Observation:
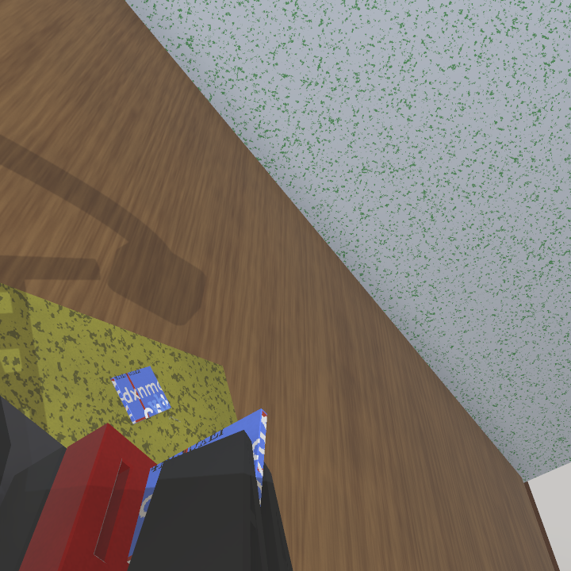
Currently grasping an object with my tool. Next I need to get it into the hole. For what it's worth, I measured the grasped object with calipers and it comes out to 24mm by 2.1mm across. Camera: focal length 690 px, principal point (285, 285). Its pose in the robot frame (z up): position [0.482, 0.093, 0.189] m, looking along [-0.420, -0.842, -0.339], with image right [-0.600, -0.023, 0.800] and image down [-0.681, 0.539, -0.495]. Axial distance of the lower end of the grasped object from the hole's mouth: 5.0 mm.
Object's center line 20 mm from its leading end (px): (214, 477)

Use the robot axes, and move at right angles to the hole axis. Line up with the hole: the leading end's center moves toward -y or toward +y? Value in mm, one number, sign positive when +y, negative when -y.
-2.0

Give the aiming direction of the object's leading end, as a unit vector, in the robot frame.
[0.00, -0.01, -1.00]
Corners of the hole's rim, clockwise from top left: (123, 459), (131, 466), (105, 560), (95, 553)

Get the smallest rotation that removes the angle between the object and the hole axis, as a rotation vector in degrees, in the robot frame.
[0, 0, 0]

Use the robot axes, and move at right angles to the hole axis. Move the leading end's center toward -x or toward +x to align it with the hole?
+x

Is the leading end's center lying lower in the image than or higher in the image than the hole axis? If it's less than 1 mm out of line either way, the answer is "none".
Lower

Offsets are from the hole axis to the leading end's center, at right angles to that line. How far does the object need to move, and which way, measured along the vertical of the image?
4.1 mm toward the top
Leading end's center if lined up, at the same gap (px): (132, 497)
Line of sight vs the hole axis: 50°
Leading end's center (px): (142, 514)

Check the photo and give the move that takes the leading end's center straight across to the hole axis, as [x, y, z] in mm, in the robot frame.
[3.7, -2.0, 0.0]
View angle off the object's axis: 51°
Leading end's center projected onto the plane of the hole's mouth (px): (125, 523)
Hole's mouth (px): (115, 506)
